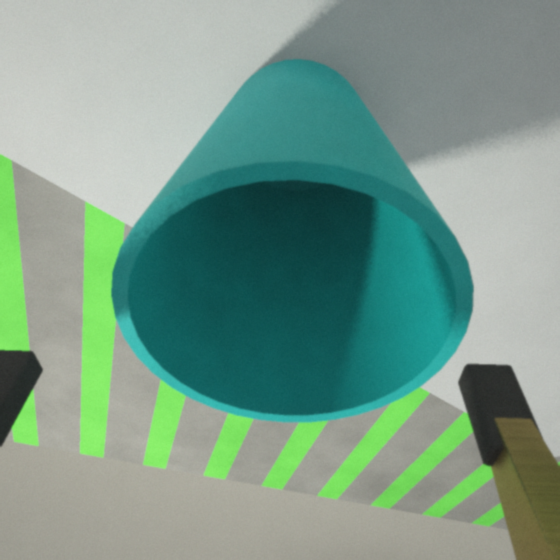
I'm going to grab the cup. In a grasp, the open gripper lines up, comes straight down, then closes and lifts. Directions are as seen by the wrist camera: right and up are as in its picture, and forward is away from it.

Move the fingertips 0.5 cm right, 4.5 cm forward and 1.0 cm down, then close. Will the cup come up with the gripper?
No

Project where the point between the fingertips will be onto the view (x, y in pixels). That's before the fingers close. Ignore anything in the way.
(272, 372)

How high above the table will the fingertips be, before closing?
8.5 cm
